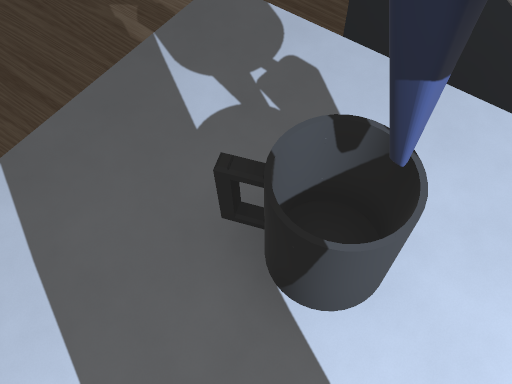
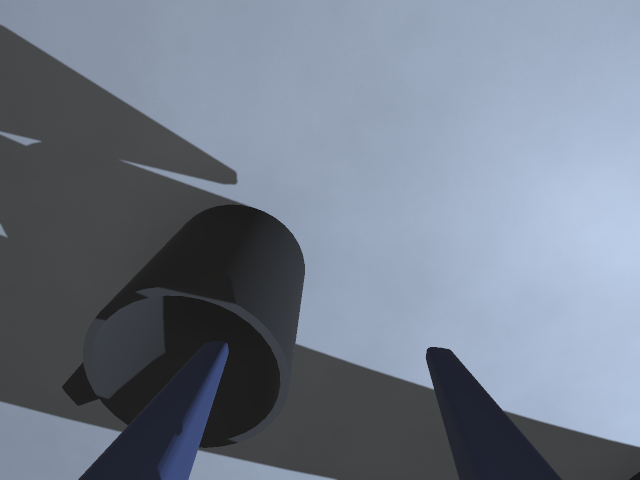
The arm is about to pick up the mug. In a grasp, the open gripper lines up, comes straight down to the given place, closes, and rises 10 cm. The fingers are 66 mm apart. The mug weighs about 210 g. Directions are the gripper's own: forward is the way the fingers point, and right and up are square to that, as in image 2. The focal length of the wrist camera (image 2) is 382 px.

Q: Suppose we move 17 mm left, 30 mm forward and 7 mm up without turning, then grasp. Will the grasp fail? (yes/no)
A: no

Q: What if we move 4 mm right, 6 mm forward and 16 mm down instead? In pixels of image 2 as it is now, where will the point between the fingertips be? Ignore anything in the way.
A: (335, 373)

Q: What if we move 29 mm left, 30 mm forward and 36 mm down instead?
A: (261, 369)

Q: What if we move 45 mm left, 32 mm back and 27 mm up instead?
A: (131, 346)

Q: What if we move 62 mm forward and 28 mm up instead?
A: (329, 210)

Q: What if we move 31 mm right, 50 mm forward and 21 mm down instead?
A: (392, 317)

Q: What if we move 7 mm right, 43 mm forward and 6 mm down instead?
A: (344, 298)

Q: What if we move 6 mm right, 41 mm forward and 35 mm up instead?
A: (345, 212)

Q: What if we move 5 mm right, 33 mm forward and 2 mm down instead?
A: (339, 302)
